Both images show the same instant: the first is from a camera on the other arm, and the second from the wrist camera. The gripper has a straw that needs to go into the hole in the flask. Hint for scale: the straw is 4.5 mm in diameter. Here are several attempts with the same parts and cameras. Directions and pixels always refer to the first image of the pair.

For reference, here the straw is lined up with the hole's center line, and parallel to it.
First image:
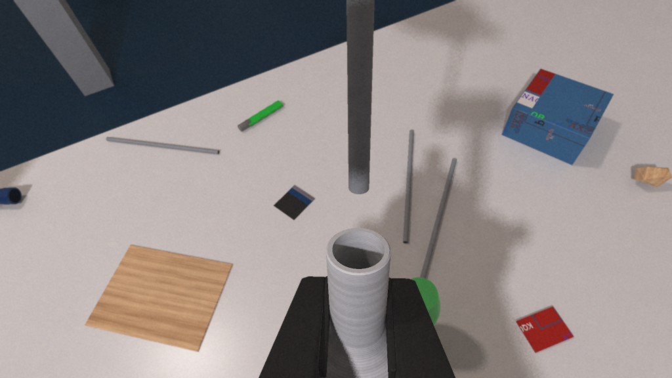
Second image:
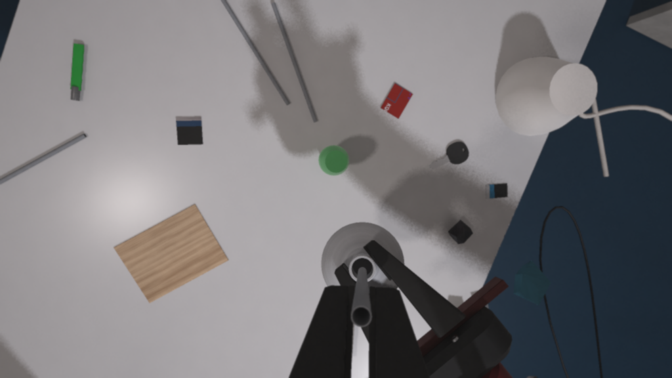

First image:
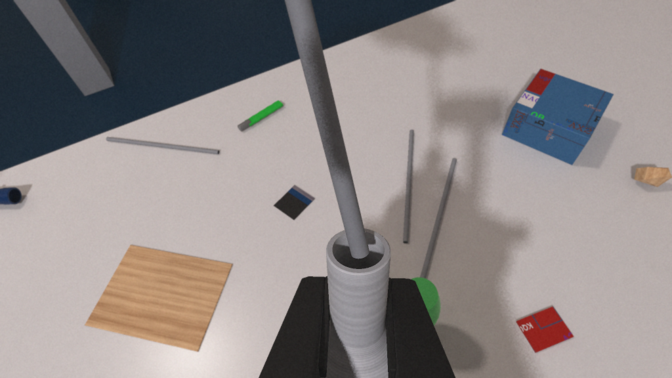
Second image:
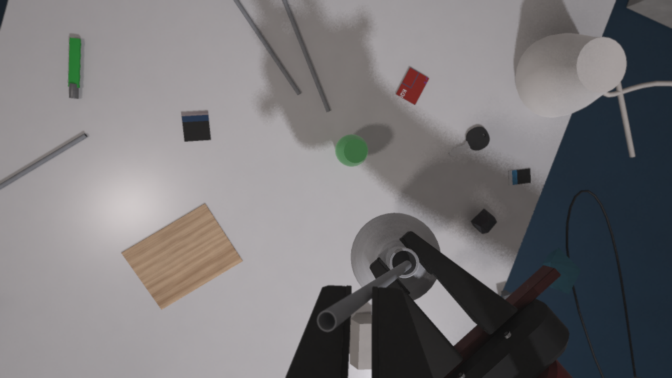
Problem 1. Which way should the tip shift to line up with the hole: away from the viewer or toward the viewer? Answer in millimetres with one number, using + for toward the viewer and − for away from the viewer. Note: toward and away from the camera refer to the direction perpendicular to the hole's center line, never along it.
-2

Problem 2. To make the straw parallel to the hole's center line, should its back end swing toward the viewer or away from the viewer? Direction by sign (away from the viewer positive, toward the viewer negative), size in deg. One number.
-7.8

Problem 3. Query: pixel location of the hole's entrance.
[358, 249]

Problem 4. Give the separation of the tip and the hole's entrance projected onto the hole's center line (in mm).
1 mm

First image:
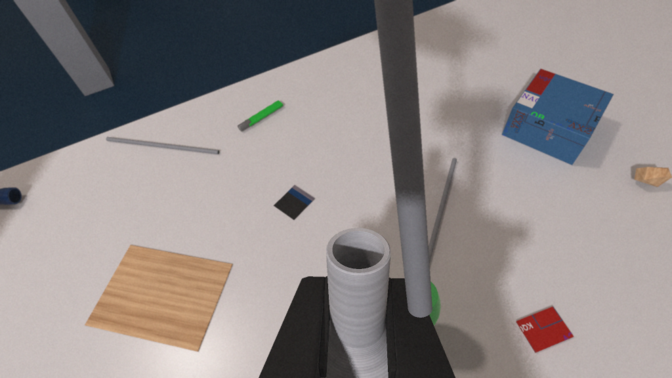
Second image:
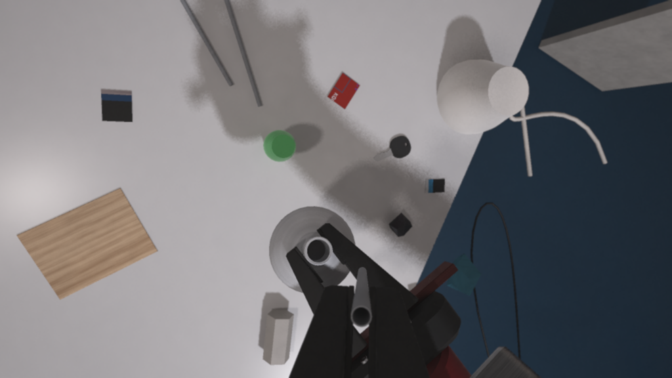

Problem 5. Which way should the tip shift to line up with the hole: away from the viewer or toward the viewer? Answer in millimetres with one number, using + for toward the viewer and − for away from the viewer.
-22

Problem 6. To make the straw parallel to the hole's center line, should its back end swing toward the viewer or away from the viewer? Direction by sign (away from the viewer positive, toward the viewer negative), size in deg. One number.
-5.3

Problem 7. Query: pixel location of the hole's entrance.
[358, 249]

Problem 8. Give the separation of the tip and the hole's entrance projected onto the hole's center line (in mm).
8 mm

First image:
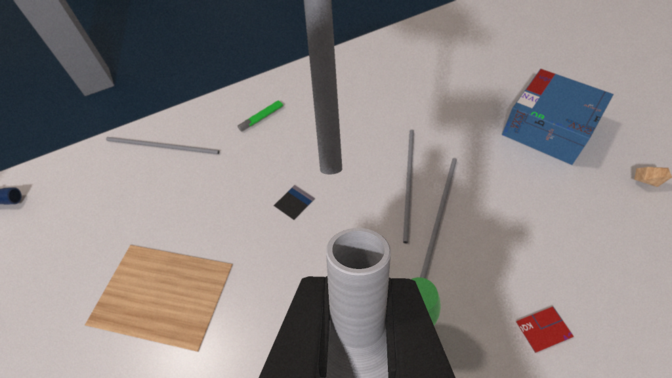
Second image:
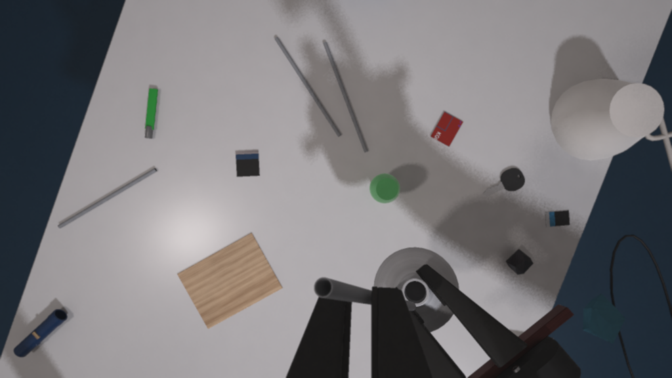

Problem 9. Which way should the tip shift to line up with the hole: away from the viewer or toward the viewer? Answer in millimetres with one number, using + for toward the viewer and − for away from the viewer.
-3

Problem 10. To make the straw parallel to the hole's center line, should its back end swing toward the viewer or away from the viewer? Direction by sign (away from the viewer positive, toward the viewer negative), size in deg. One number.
-9.0

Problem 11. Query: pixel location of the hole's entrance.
[358, 249]

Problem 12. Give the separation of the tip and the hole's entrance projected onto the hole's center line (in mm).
26 mm

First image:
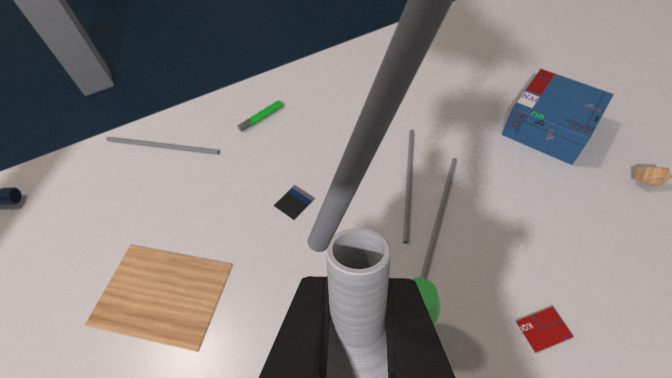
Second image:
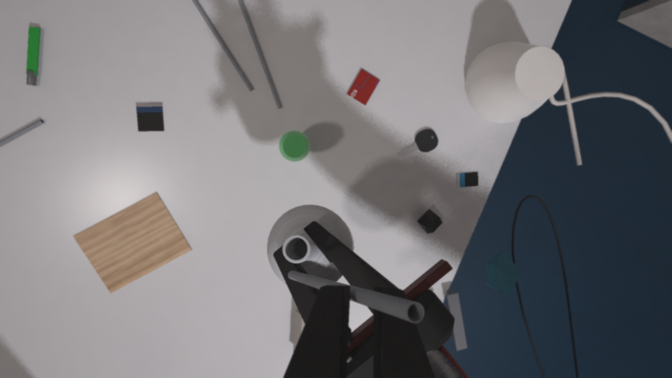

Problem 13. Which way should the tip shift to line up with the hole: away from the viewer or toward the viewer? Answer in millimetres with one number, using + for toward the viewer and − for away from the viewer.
-10

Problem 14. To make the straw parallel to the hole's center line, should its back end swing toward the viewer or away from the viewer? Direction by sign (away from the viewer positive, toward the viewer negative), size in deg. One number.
14.5

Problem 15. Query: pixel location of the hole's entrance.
[358, 249]

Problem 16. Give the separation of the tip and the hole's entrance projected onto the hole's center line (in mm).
13 mm

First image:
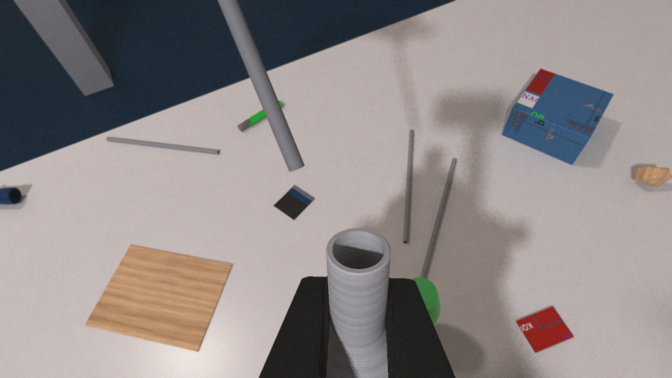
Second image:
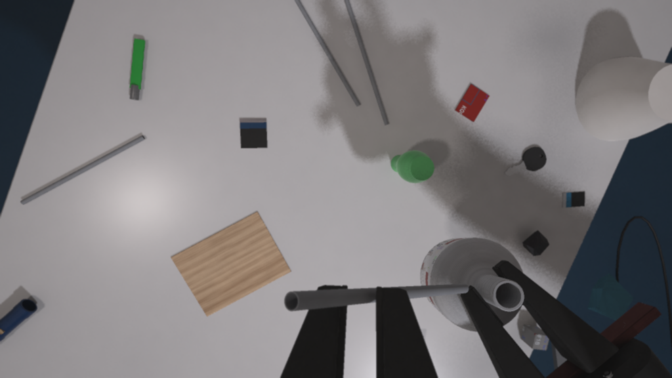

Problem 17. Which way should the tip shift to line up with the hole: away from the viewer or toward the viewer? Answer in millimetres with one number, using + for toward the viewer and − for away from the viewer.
21

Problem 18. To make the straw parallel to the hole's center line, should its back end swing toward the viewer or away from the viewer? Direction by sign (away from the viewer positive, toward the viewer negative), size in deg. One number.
-25.2

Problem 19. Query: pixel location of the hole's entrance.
[358, 249]

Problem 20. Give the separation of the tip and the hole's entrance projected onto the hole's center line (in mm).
11 mm
